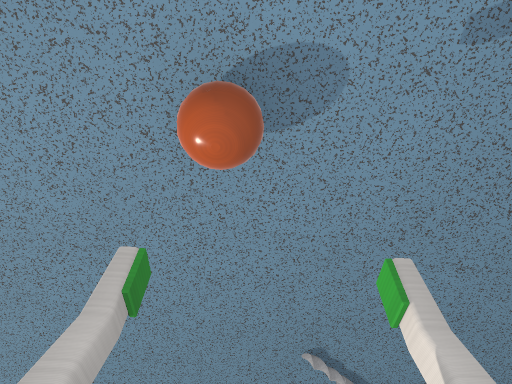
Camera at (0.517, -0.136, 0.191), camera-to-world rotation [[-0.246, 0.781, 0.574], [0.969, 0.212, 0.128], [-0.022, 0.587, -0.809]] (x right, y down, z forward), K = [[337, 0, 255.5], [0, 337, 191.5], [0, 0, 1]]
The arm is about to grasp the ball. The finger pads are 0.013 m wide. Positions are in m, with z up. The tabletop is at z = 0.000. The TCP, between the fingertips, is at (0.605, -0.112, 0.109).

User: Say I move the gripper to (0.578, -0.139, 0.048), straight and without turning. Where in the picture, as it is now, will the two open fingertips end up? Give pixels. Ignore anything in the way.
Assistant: (130, 105) and (315, 113)

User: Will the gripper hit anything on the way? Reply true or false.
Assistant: false
